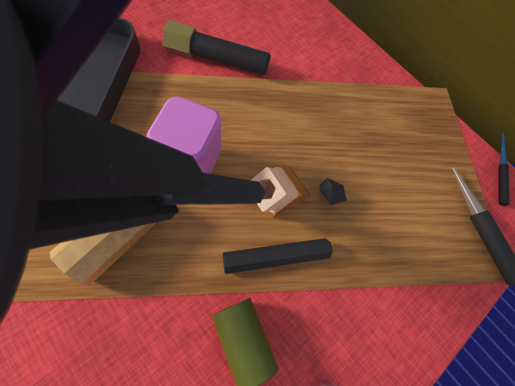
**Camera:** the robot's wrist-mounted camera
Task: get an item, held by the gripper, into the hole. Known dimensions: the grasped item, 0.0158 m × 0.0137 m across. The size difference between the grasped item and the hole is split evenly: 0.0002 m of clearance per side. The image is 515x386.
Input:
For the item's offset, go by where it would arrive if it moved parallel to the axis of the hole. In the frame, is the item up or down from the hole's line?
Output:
It's down from the line in the frame.

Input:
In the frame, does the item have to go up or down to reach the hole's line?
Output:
It has to go up in the frame.

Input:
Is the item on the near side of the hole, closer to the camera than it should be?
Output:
Yes

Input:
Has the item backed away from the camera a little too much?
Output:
No
